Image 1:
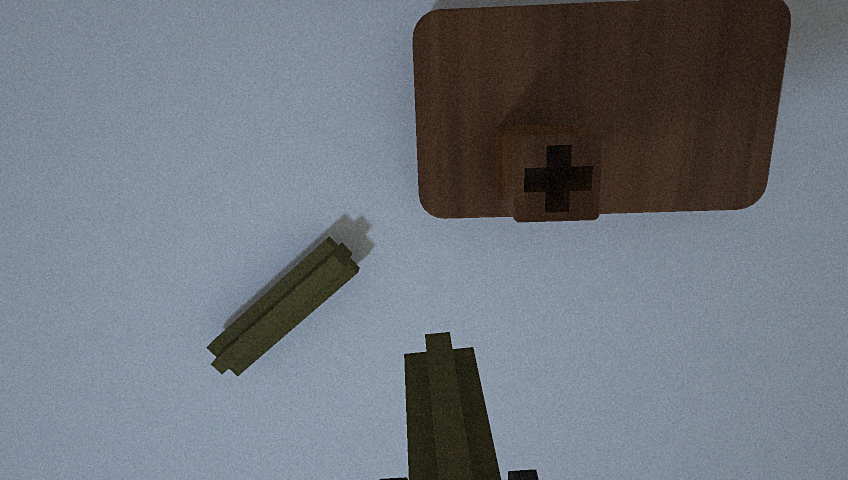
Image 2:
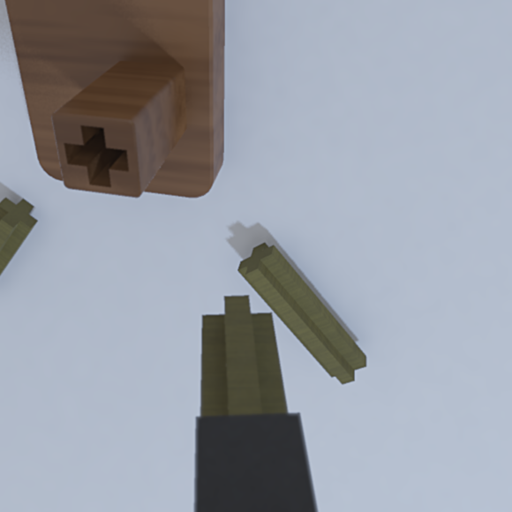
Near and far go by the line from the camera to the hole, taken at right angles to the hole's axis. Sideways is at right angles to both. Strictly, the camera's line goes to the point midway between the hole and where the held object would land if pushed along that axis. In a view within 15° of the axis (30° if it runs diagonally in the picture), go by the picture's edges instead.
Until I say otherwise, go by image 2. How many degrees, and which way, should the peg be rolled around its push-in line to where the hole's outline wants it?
2° clockwise.
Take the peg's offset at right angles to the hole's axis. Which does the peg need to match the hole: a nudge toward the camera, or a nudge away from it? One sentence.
It needs a nudge toward the camera.
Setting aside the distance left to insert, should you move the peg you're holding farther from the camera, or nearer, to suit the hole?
Nearer
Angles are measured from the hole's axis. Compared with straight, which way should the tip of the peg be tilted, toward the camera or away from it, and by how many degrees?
Toward the camera, 10°
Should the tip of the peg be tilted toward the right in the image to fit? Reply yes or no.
yes
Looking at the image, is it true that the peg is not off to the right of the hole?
No
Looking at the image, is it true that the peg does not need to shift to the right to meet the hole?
Yes
